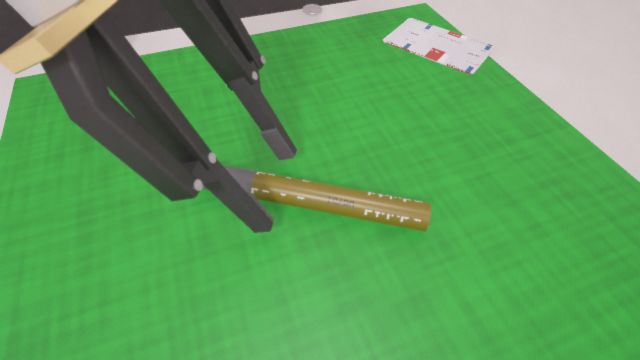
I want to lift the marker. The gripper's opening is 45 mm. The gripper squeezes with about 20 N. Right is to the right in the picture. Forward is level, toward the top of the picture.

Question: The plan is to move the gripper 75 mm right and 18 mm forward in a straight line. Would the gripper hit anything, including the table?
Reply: Yes.
